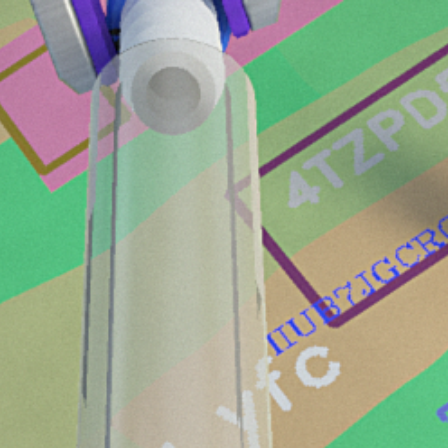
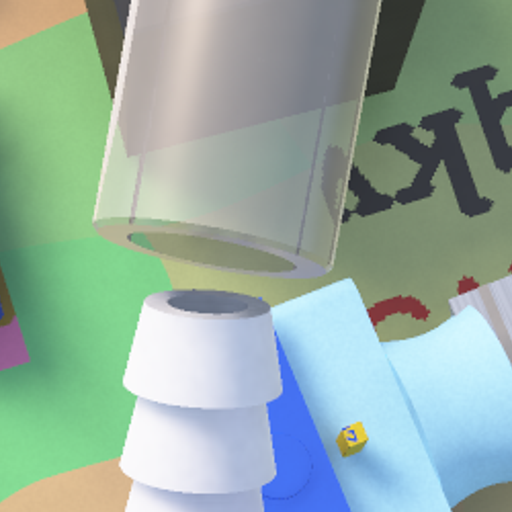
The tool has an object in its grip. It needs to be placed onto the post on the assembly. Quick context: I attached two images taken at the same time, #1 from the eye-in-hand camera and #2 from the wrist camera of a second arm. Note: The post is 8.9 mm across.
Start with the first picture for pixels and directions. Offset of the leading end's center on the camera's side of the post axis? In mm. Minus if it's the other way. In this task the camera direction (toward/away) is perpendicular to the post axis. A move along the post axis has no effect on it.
0.1
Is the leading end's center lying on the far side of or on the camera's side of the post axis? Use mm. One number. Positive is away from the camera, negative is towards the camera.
-0.1
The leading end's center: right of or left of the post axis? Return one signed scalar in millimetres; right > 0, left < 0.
-0.1
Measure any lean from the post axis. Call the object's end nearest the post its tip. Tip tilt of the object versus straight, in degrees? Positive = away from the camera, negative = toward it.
-21°
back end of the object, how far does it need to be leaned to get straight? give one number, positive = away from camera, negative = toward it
-21°
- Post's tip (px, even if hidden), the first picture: (173, 93)
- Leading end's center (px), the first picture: (173, 104)
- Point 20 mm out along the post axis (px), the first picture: (179, 187)
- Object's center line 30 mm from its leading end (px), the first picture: (174, 395)
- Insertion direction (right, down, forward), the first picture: [-0.03, -0.57, 0.82]
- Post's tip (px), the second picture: (207, 303)
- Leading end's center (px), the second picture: (211, 252)
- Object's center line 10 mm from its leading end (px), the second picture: (244, 66)
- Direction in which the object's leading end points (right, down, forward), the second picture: [-0.18, 0.98, 0.06]
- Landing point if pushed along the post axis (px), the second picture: (208, 304)
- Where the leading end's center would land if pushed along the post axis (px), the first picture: (172, 92)
